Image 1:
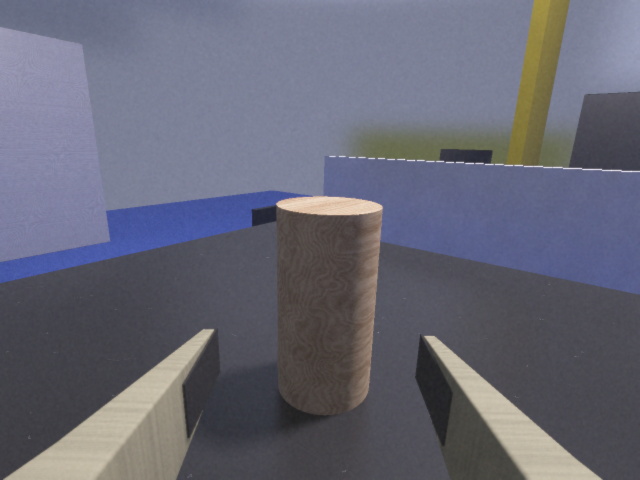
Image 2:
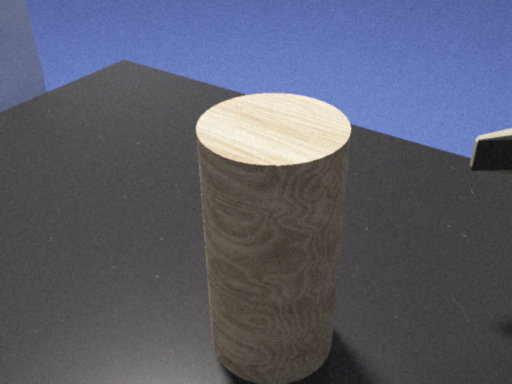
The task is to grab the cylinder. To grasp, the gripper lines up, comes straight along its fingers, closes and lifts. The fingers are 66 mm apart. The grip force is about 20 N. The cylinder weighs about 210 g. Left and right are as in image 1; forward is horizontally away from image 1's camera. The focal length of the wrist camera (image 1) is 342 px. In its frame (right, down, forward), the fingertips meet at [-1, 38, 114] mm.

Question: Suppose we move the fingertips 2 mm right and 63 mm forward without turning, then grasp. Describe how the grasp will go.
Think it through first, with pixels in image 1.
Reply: Open fingertips: [258, 278] and [387, 282]
Their height above the table: 87 mm
Way in: clear.
Between the pads: nothing. They close 4 mm short of it.
Answer: The fingers miss it, and close on air.

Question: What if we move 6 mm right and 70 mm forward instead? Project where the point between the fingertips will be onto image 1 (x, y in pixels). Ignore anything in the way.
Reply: [329, 275]

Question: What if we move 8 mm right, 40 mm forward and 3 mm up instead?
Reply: [336, 295]

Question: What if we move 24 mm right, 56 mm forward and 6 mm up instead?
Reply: [368, 274]

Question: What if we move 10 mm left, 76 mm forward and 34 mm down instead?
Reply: [299, 326]
